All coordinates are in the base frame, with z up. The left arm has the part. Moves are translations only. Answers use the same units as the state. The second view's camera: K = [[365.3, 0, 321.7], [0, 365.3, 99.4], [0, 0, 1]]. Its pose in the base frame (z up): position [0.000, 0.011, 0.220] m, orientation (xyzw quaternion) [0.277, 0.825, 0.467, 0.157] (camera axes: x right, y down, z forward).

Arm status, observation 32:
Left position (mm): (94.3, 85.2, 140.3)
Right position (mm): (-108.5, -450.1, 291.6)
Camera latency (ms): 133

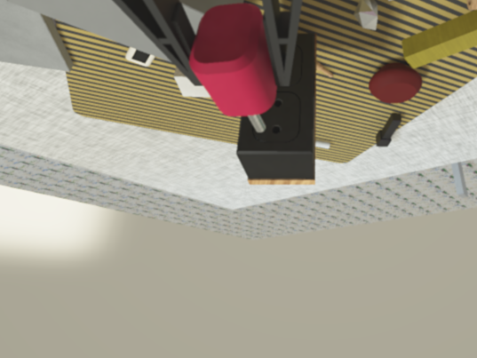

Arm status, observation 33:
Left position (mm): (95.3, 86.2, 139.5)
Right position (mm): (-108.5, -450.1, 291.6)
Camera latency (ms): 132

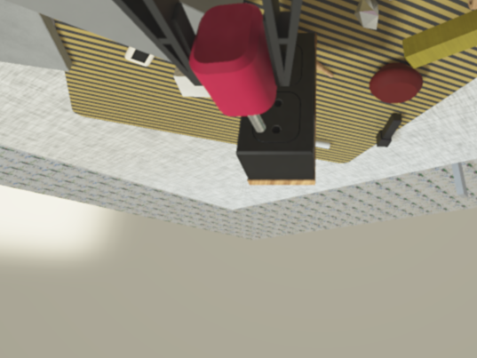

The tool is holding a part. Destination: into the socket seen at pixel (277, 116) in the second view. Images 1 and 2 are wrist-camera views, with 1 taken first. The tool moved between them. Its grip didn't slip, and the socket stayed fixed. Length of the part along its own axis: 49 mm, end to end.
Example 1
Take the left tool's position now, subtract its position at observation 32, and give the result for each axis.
(1.0, 1.0, -0.8)
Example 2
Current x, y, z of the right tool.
(-108.5, -450.1, 291.6)
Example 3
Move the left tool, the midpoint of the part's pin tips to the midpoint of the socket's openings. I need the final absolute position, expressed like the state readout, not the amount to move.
(134.4, 133.9, 109.3)
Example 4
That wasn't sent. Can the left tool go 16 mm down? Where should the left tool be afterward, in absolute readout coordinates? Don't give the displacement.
(95.3, 86.2, 123.5)
